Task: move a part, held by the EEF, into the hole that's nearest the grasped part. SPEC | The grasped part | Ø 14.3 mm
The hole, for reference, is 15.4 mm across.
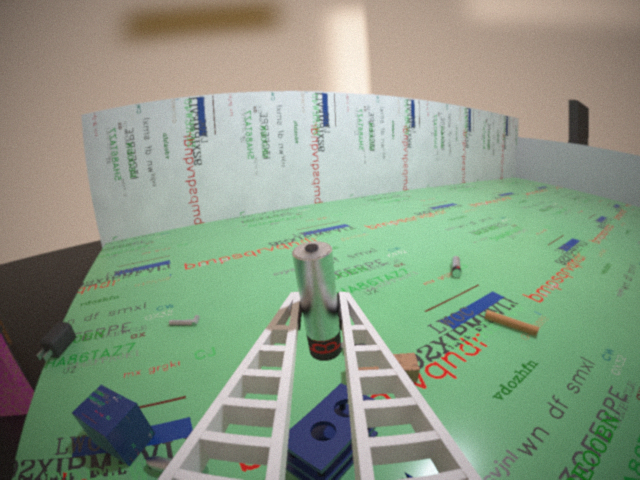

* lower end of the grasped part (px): (325, 349)
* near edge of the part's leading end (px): (326, 361)
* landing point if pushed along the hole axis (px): (329, 434)
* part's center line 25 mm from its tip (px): (319, 305)
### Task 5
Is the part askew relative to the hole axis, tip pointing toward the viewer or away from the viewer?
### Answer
away
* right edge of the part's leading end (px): (341, 348)
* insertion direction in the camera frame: [0.05, 0.94, 0.33]
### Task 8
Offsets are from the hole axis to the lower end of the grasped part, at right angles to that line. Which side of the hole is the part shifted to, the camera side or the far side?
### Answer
The camera side, 2.7 mm.
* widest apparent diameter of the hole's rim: 26 px
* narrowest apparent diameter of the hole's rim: 20 px
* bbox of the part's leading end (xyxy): [309, 338, 341, 361]
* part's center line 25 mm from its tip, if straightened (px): (323, 302)
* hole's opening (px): (323, 430)
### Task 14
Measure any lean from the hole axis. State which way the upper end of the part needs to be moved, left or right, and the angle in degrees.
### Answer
Right, 4 degrees
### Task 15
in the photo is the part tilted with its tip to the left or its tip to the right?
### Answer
right
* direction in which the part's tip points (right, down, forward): [0.11, 0.90, 0.42]
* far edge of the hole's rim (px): (322, 420)
